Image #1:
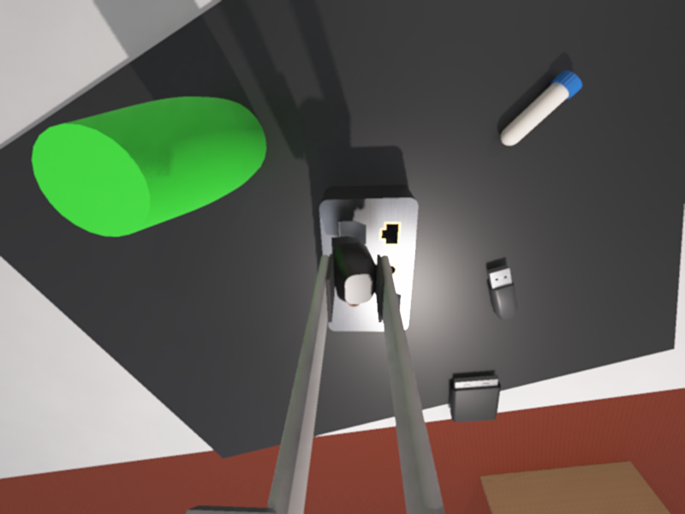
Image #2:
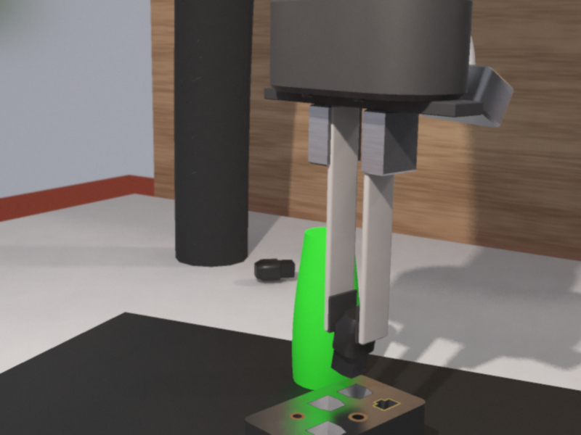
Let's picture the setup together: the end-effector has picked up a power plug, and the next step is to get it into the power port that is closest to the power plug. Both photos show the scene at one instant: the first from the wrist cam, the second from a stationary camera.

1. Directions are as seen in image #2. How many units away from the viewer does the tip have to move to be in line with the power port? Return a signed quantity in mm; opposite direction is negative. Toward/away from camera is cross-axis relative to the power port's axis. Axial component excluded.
-0.6
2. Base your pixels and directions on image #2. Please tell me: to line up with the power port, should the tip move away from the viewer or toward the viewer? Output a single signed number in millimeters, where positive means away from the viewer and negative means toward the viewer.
-0.6
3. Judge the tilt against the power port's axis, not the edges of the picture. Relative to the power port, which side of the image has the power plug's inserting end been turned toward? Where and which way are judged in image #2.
Left
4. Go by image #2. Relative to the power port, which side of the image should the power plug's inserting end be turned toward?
Right
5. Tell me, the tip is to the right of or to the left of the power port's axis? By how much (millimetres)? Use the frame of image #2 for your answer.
4.2 mm left
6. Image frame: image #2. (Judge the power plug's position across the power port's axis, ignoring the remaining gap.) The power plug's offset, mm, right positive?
-4.2 mm
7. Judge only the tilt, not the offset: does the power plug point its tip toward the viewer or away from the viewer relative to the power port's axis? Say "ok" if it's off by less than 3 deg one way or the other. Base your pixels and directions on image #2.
away
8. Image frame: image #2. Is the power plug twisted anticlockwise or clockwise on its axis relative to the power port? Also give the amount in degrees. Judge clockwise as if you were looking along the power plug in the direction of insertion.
1 deg clockwise
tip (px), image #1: (345, 249)
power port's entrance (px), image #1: (352, 234)
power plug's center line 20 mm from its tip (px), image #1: (352, 270)
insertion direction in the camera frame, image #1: [0.04, -0.47, 0.88]
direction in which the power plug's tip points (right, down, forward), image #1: [-0.16, -0.49, 0.86]
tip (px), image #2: (349, 370)
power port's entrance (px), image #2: (356, 391)
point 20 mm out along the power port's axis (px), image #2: (357, 356)
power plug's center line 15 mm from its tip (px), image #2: (353, 345)
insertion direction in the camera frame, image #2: [-0.01, 0.98, 0.21]
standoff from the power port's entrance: 11.8 mm
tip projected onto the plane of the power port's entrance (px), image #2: (348, 391)
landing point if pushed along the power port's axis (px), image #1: (345, 239)
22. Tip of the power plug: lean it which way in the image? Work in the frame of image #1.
Right
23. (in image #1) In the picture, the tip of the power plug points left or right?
left
